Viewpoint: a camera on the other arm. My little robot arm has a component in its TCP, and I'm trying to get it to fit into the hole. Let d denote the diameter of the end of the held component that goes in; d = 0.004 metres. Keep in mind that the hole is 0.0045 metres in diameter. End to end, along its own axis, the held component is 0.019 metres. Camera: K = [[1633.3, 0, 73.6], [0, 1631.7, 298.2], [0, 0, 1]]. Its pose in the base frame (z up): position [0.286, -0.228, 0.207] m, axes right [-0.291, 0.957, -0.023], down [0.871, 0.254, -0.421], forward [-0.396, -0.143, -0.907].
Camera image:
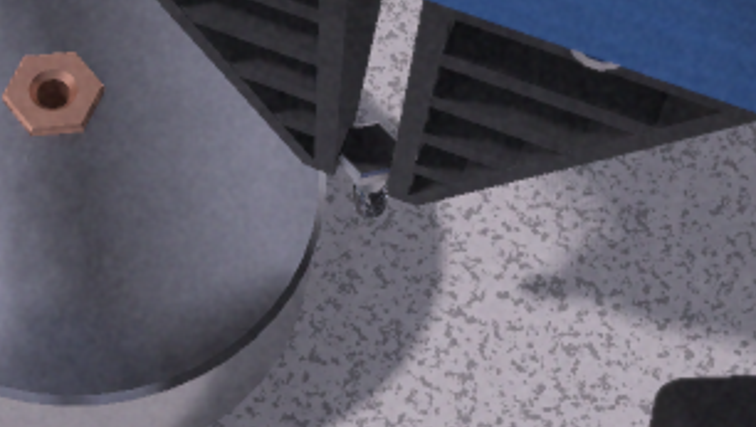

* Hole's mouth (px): (53, 89)
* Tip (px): (370, 204)
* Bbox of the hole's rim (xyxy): [36, 75, 70, 104]
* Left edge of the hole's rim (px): (36, 88)
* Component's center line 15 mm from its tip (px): (369, 161)
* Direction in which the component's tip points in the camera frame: [0.18, 0.27, 0.95]
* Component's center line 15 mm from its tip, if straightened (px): (388, 142)
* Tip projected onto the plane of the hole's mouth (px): (363, 226)
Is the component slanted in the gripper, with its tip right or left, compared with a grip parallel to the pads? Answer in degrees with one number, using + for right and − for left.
+3.8
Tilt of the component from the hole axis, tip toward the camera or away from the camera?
Away
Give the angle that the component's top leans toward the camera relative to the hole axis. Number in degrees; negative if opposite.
+9.9
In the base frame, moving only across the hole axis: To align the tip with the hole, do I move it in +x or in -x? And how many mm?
-x, 8.4 mm
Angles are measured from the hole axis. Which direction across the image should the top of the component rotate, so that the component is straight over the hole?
Right
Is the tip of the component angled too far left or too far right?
Too far right
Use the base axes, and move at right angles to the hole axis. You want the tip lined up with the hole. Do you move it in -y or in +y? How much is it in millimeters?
-y, 43.5 mm
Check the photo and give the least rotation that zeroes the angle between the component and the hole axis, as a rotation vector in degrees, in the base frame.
[-6, -11, 0]
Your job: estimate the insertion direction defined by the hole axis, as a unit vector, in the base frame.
[0.00, 0.00, -1.00]
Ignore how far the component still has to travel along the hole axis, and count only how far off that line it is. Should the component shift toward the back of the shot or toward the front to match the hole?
Toward the back
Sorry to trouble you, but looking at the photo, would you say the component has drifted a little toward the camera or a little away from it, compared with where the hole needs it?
toward
